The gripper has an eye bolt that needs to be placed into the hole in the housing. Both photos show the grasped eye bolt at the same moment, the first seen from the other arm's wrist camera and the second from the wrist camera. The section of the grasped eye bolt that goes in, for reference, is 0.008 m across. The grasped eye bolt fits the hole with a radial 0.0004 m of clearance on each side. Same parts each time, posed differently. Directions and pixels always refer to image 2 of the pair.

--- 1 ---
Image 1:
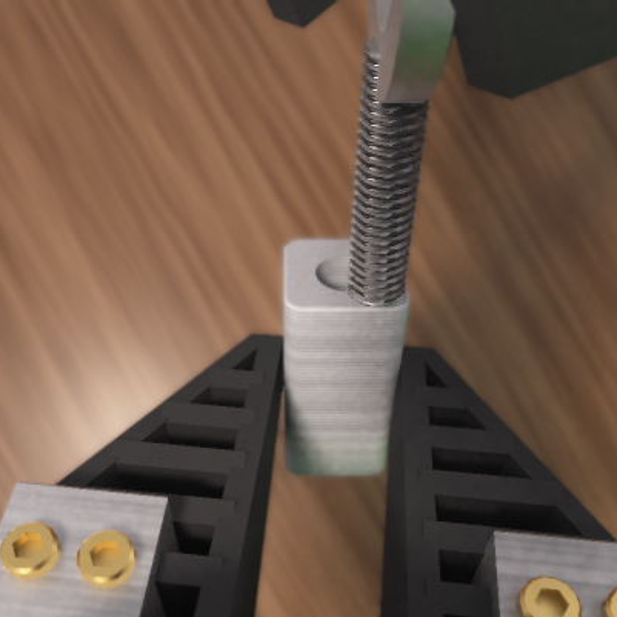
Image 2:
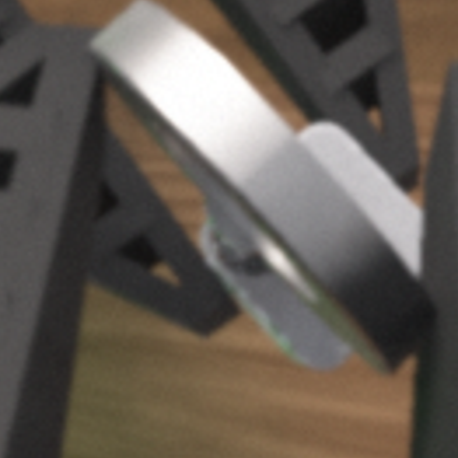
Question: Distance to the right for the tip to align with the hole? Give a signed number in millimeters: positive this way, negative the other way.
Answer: 5.7
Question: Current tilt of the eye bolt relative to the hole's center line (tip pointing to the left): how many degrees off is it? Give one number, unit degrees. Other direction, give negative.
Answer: 0
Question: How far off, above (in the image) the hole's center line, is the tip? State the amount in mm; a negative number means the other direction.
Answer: 1.0
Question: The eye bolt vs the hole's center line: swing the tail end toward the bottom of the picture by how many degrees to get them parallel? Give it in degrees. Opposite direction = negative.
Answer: 0
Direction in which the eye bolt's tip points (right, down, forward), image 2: [0.08, 0.12, 0.99]

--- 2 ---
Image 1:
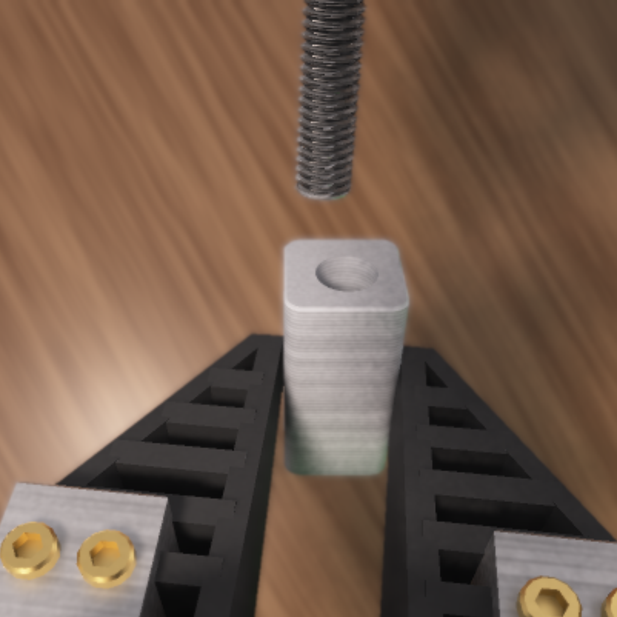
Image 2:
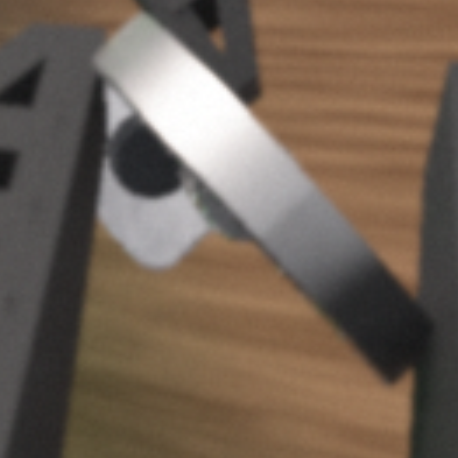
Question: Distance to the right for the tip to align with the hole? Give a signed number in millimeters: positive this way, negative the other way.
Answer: -6.7
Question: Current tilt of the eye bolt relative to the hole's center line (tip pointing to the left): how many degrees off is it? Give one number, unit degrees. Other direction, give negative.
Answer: 2
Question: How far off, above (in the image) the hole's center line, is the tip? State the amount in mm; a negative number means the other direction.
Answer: -2.2
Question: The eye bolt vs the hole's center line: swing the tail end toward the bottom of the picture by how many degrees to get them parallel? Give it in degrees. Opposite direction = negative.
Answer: -5
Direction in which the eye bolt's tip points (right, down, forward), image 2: [0.01, -0.03, 1.00]

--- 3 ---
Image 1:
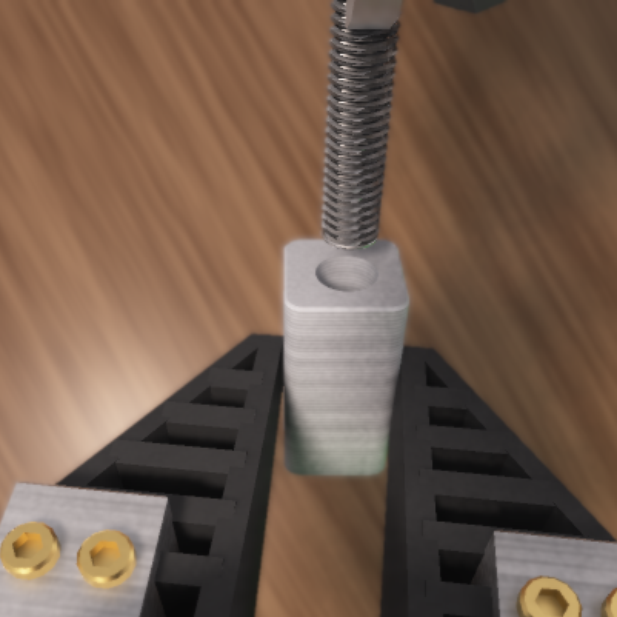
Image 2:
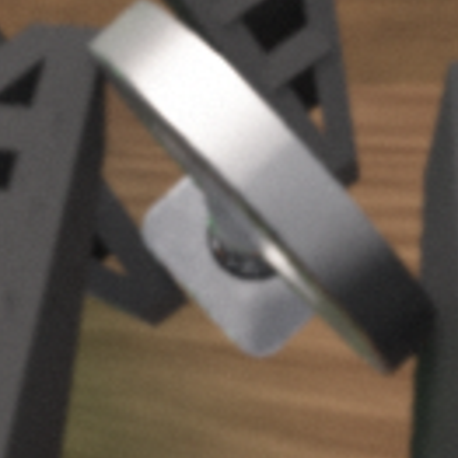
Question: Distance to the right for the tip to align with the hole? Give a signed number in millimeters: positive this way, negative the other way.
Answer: 0.0
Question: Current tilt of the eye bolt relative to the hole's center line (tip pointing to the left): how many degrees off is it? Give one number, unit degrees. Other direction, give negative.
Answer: 0
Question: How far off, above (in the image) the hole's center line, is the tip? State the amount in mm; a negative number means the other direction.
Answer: 0.0
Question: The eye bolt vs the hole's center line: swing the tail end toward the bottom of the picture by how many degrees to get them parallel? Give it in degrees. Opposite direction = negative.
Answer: 0
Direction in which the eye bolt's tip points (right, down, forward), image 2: [0.08, 0.11, 0.99]

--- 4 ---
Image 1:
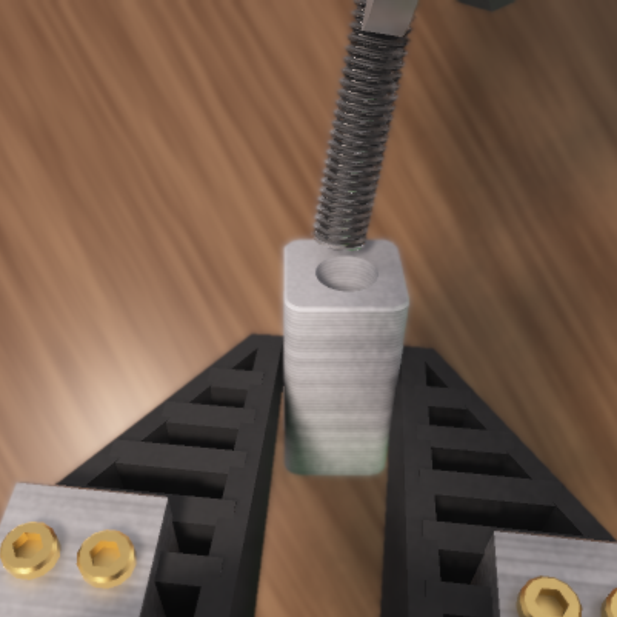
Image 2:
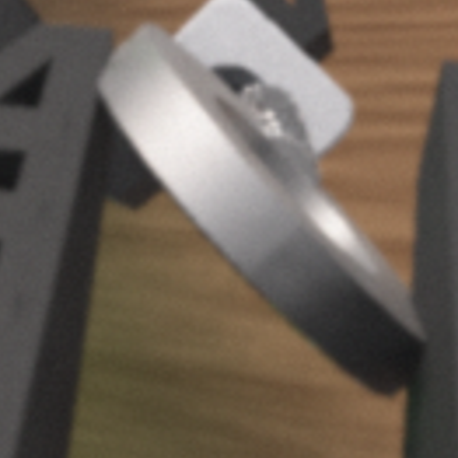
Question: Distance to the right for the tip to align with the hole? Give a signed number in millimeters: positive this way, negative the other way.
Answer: -3.4
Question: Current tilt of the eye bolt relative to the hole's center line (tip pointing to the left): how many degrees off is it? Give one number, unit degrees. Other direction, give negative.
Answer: 0
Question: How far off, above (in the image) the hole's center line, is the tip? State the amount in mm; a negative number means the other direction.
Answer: -1.7
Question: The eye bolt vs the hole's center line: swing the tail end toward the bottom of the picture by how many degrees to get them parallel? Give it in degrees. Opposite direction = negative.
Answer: -11
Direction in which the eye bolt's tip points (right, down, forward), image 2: [0.09, -0.15, 0.99]

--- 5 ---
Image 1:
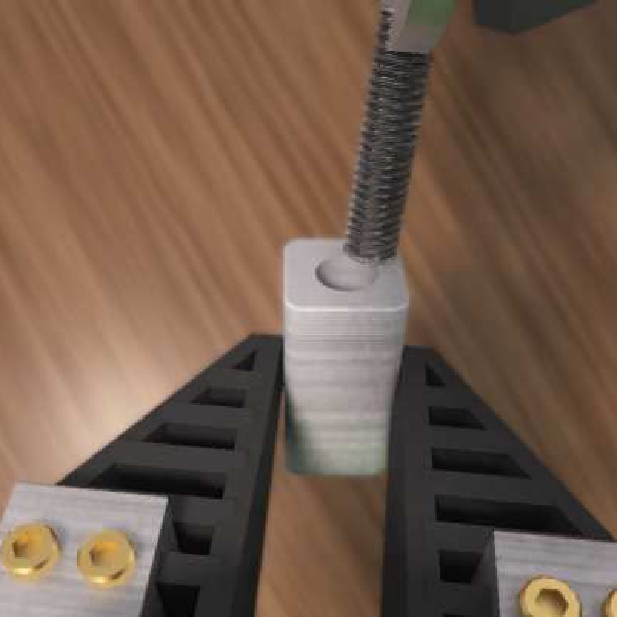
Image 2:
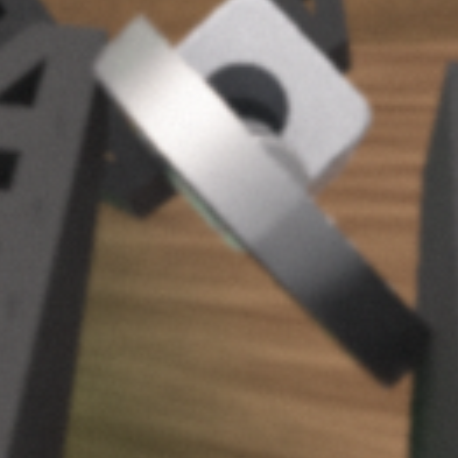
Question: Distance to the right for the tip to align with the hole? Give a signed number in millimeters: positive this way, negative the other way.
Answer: -0.1
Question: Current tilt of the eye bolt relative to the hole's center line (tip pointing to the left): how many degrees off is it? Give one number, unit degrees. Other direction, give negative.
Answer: 2
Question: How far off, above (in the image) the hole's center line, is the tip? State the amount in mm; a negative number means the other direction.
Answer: -5.1
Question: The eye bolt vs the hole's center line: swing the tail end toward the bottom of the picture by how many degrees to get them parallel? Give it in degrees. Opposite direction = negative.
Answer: -10
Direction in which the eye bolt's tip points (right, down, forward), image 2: [0.05, -0.06, 1.00]

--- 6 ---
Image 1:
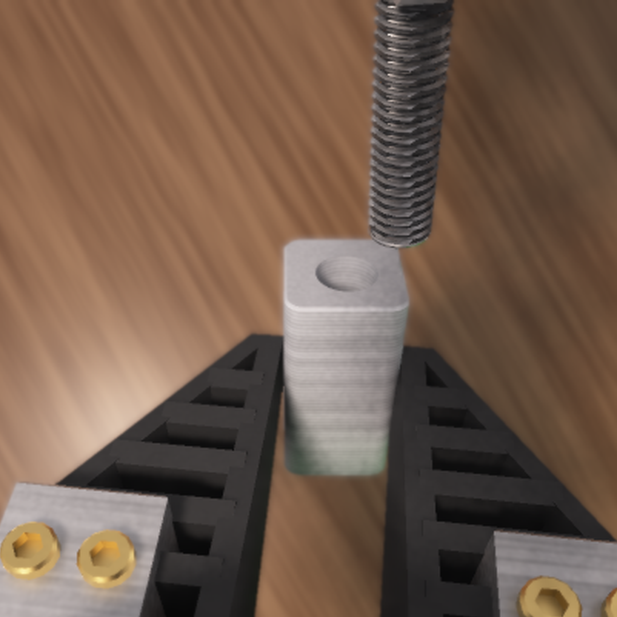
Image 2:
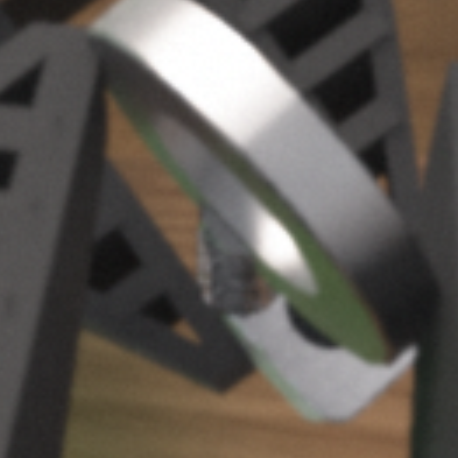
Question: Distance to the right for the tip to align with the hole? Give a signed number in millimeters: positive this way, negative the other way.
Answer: 8.8
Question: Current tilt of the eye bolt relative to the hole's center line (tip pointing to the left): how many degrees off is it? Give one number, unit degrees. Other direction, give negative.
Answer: 1
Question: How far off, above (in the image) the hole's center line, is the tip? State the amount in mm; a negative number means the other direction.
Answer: 1.8
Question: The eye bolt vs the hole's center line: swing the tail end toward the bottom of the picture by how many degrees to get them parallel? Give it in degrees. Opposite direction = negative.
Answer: 4
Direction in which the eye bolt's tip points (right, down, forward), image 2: [0.05, 0.22, 0.97]
